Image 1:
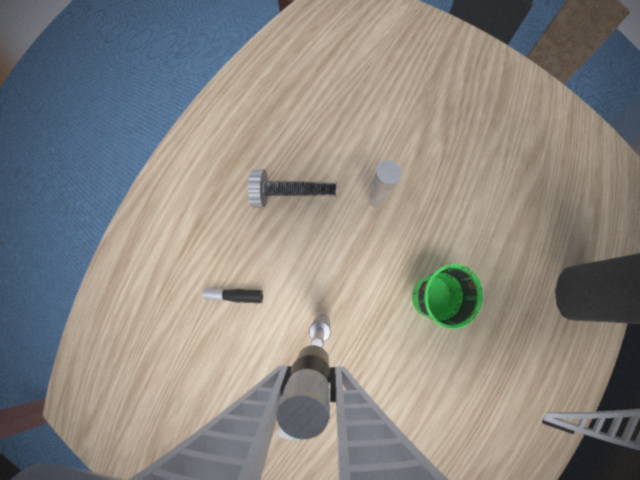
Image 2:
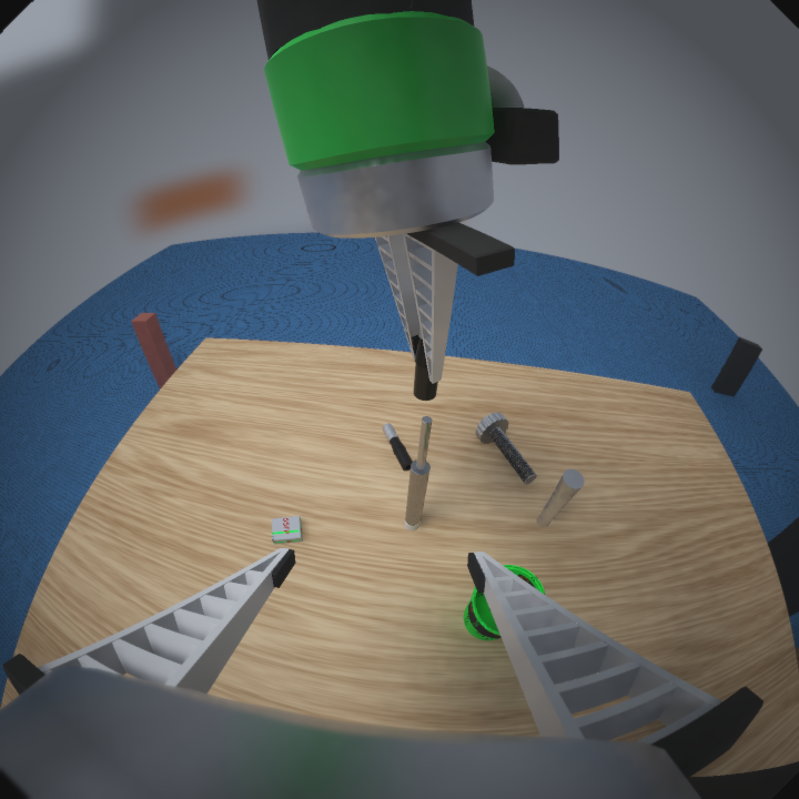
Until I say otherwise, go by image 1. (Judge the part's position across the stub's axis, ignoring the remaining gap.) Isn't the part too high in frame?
No
